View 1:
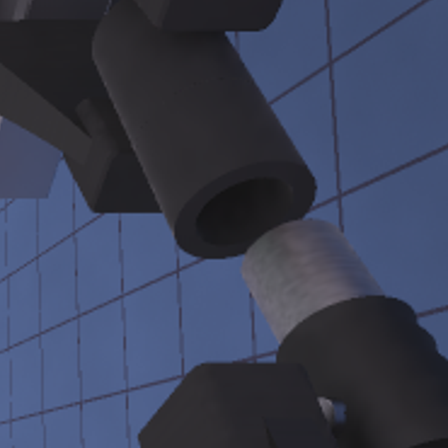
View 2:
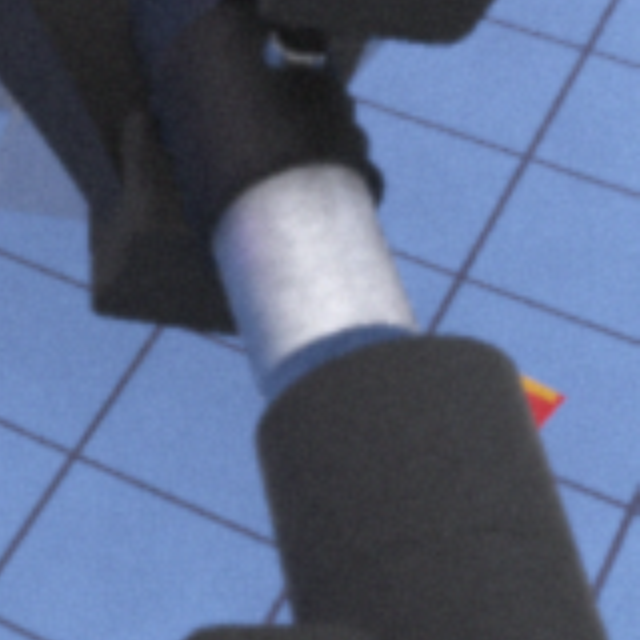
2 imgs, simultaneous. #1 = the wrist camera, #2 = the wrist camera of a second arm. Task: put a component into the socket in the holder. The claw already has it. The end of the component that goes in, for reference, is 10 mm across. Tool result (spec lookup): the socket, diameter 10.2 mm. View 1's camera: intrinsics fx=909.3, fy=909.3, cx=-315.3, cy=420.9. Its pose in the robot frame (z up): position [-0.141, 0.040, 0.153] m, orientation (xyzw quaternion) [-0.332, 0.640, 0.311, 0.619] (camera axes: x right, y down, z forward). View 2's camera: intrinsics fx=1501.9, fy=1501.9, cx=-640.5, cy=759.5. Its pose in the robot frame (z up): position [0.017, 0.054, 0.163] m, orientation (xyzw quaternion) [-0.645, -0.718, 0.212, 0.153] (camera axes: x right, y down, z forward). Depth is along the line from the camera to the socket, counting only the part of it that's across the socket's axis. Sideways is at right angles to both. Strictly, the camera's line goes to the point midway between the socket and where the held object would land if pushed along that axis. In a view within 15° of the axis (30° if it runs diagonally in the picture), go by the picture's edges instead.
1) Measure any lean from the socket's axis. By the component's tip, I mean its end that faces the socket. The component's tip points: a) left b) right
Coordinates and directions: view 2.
b
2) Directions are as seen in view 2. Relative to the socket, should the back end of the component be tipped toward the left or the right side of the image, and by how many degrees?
Toward the right side, 3 degrees
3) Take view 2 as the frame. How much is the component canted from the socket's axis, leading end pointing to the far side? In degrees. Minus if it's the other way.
+6
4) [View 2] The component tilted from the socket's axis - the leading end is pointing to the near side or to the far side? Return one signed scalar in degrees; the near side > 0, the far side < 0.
-6
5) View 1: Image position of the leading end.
(289, 253)
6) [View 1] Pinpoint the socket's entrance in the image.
(243, 212)
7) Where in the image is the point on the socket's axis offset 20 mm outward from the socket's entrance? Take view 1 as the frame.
(312, 343)
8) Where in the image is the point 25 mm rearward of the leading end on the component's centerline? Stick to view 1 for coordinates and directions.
(393, 420)
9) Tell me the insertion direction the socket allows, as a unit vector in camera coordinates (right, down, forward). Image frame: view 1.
[0.00, -0.81, 0.59]
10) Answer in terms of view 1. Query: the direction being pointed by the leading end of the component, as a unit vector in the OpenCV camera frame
[0.05, -0.75, 0.66]
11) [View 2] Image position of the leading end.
(340, 370)
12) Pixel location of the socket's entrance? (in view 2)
(382, 416)
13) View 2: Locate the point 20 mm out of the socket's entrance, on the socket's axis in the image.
(325, 207)
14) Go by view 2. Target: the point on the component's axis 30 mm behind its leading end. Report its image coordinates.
(237, 71)
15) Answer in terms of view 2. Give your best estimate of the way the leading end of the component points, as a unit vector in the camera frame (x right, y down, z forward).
[-0.02, 0.90, -0.44]
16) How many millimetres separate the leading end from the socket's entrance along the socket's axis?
7 mm
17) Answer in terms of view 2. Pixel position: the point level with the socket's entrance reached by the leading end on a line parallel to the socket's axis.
(359, 444)
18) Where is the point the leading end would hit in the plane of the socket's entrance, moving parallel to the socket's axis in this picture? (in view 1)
(267, 213)
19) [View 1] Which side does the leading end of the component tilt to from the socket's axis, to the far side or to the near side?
far side
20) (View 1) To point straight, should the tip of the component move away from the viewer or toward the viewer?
toward
